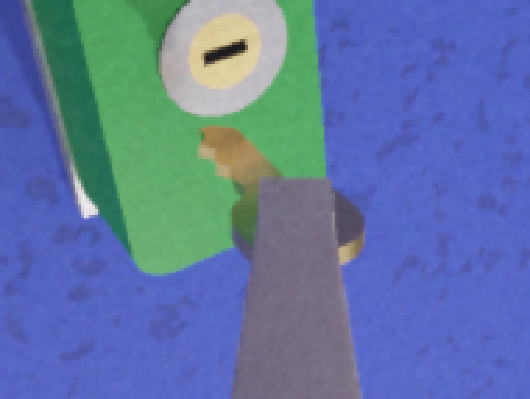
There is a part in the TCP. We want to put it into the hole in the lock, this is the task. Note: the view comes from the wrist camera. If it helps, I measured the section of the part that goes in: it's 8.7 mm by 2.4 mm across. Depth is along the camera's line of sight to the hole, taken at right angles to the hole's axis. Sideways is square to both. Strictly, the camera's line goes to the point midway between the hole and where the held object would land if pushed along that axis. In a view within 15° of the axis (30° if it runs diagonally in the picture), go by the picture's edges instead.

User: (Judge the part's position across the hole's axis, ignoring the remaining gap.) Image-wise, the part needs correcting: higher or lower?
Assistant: Higher

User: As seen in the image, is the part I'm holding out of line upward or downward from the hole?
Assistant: downward

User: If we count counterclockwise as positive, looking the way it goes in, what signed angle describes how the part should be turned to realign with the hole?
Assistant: 6°

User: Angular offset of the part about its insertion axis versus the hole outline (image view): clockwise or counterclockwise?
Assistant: clockwise
